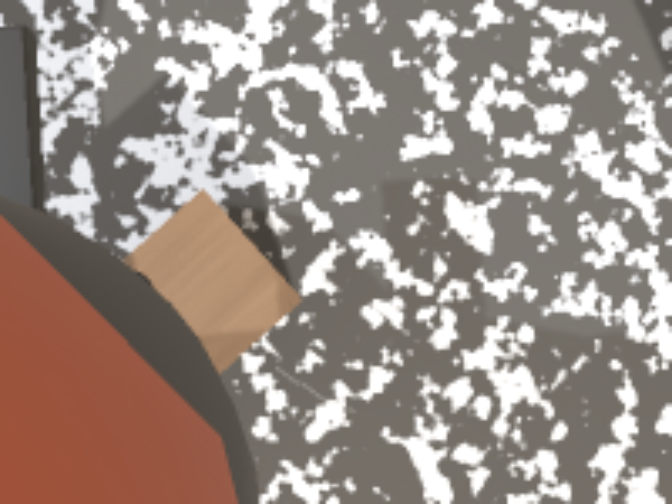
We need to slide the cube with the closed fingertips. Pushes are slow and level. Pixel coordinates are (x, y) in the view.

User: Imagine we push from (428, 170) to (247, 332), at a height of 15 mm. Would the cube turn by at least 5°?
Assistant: Yes.
